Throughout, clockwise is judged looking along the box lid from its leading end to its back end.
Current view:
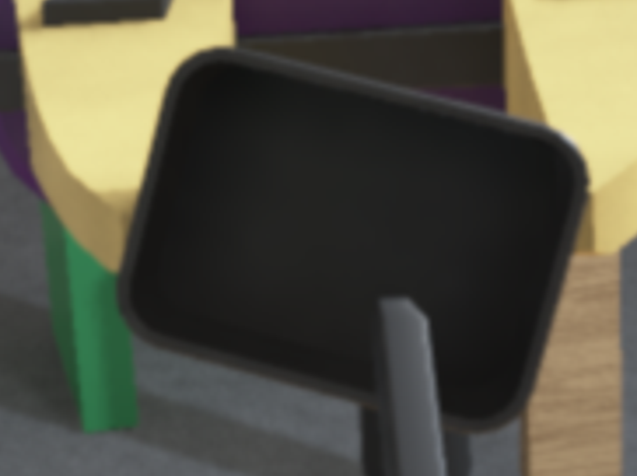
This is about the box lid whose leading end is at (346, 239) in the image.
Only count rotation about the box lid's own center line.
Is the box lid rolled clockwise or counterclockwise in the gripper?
clockwise
